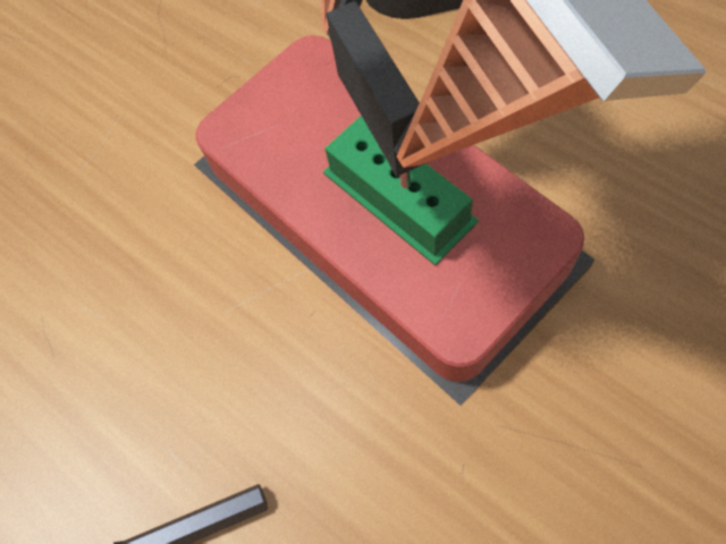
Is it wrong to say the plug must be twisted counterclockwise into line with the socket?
No
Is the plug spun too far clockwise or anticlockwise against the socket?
clockwise
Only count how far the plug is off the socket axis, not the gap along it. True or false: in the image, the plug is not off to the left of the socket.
False
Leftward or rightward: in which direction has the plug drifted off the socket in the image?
Leftward
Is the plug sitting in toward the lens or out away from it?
out
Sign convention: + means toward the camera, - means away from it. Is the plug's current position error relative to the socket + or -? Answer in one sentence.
The error is -.
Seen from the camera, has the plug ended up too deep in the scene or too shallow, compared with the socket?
Too deep
